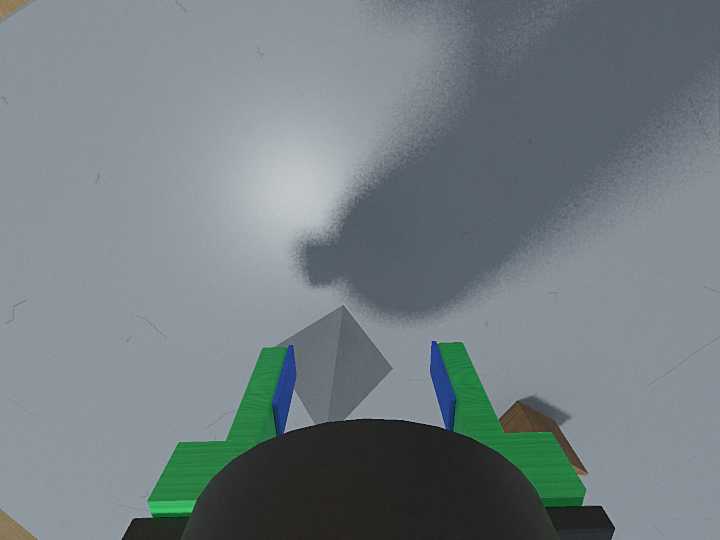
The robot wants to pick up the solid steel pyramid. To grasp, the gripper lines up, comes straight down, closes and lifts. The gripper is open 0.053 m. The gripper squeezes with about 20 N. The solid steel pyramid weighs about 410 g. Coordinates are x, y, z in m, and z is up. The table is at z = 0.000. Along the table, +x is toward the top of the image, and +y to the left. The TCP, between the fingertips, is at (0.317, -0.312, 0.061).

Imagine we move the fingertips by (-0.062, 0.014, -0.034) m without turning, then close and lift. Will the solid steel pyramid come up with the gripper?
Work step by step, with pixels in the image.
Open fingertips: (285, 418) and (384, 415)
Their height above the table: 0.028 m
Way in: clear.
The fingers overlap it by 0.014 m from their tips.
They meet a corner or a slope.
That's too steep for friction to hold.
Answer: No.

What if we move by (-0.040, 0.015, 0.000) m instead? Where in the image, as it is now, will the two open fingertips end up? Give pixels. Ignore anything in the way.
(266, 437) and (388, 433)

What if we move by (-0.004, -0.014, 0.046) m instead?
(322, 468) and (507, 463)

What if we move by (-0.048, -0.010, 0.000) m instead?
(326, 450) and (446, 446)

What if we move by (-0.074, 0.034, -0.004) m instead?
(234, 484) and (346, 481)

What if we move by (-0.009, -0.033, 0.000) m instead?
(378, 377) and (510, 374)

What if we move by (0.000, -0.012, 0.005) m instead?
(325, 367) and (464, 363)

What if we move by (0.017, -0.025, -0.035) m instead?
(358, 284) and (474, 281)
